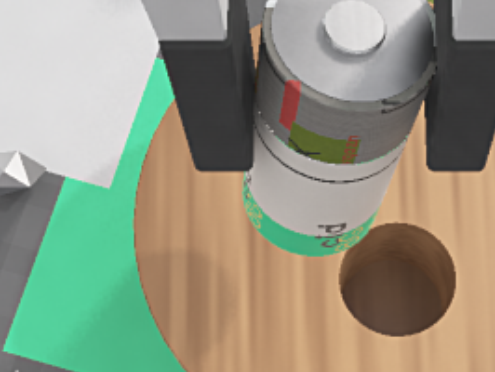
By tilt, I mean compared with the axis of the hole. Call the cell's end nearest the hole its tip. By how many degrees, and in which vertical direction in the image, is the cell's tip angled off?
9° down
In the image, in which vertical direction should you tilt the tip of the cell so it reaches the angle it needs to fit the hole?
Up
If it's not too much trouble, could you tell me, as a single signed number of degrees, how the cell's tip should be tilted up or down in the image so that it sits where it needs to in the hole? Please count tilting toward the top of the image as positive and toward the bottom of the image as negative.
+9°
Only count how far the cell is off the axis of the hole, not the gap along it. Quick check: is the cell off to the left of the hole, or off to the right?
It's off to the left.
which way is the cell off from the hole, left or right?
left
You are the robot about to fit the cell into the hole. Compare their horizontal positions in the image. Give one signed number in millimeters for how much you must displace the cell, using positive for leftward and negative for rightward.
-19 mm
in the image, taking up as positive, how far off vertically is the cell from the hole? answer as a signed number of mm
+6 mm
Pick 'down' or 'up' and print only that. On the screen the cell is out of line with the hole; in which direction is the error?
up
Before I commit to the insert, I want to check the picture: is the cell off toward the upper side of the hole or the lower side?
It's off toward the upper side in the picture.
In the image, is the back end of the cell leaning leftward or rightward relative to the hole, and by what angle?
Rightward, 9°
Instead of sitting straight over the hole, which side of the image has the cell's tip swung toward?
Left
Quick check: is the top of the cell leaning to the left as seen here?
No.
